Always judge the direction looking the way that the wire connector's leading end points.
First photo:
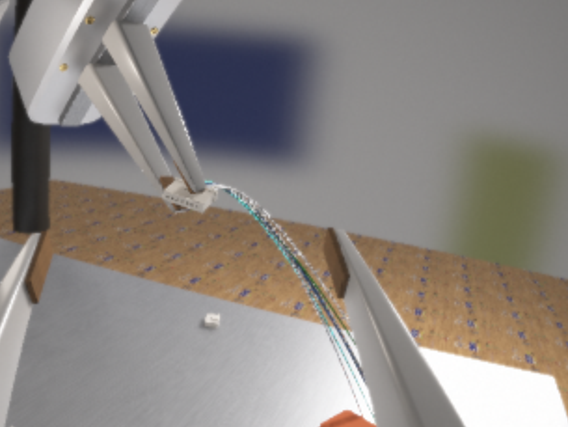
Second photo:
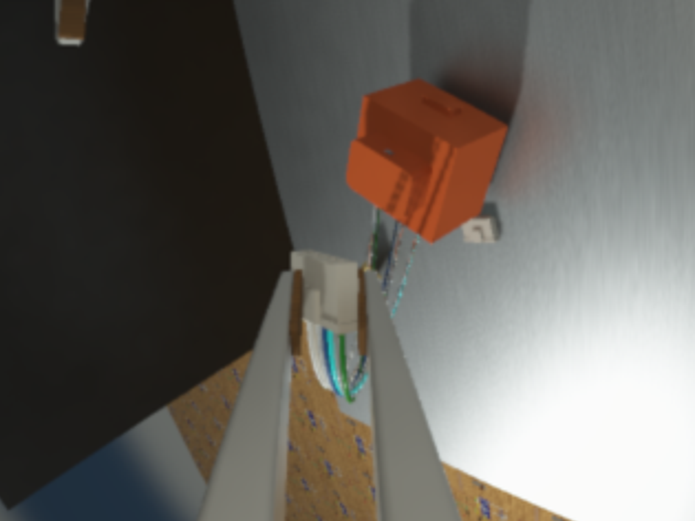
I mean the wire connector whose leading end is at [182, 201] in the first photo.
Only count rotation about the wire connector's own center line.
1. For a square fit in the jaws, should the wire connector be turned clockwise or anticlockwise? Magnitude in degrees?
Anticlockwise, 31°
